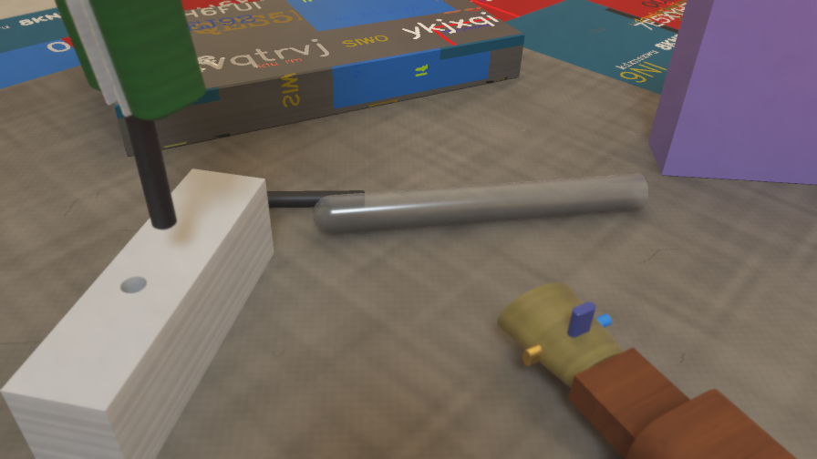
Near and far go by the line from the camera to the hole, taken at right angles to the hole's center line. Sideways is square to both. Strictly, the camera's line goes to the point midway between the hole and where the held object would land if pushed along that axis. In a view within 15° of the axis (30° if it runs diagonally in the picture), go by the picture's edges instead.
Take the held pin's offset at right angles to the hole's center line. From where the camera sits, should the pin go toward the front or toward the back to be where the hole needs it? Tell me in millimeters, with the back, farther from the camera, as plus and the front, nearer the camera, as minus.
-3.4 mm
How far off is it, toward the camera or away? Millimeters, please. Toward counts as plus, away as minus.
-3.4 mm
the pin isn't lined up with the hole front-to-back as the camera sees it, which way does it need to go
forward, toward the camera
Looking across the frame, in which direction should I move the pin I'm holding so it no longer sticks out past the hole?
To the left.
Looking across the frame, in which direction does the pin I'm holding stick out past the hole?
To the right.
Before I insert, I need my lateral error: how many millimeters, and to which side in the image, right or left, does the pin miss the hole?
8.9 mm, right
